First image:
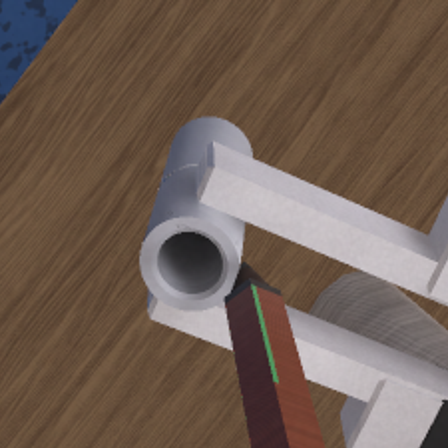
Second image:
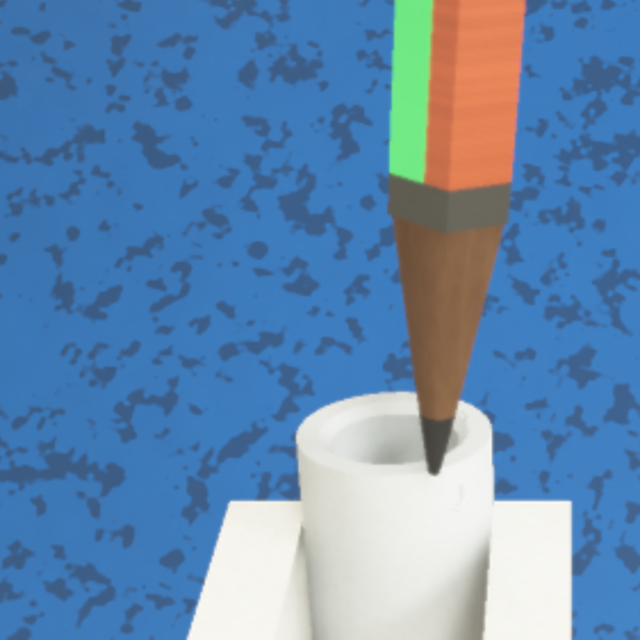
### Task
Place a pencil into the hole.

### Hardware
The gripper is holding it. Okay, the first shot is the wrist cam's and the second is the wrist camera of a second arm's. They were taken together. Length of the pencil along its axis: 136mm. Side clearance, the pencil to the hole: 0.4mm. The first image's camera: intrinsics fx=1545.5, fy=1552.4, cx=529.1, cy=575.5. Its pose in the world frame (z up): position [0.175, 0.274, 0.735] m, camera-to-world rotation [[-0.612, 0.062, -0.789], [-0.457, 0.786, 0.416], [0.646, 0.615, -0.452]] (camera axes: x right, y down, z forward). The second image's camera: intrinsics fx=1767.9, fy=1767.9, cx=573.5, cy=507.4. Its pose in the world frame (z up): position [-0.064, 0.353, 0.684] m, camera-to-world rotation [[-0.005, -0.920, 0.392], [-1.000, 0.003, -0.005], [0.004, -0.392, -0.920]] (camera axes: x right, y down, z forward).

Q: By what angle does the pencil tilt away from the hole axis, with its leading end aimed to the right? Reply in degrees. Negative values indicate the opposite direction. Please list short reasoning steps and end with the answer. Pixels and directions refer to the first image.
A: Leading end at x=244, y=264
50 mm back along its center line: x=268, y=370
If it were straight, that would be at x=229, y=387
The difference has a component of 35.6 px to the right
At about 7.19 px/mm, that's 35.6 / 7.19 = 5.0 mm
Its tail end leans asin(5.0 / 50) = 6° that way, so its leading end points to the left
=> -6

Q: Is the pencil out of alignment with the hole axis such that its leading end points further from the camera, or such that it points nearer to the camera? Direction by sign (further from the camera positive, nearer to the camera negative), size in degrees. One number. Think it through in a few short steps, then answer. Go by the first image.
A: If it were straight, the pencil would be seen about 20° from end-on
It's seen about 17° from end-on
Its tail end leans 20 - 17 = 3° nearer to the camera, so its leading end points further from the camera
=> 3

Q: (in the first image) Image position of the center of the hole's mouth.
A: x=189, y=264

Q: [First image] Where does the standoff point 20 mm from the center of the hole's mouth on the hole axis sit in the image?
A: x=180, y=309

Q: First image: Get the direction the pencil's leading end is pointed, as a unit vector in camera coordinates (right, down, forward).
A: [-0.23, -0.47, 0.85]

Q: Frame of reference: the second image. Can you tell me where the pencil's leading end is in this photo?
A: x=434, y=472

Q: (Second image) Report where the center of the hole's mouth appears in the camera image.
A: x=394, y=431

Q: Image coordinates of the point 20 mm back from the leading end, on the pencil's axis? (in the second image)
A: x=447, y=245

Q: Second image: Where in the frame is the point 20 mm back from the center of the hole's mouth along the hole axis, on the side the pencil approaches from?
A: x=382, y=205

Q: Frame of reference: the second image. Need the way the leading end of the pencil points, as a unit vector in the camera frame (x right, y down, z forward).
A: [-0.09, 0.84, 0.53]

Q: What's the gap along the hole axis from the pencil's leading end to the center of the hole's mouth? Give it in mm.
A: 0.2 mm

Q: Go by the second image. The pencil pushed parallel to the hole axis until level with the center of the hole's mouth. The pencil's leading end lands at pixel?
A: x=434, y=474

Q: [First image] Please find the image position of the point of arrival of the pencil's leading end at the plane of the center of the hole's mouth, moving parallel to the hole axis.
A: x=244, y=264
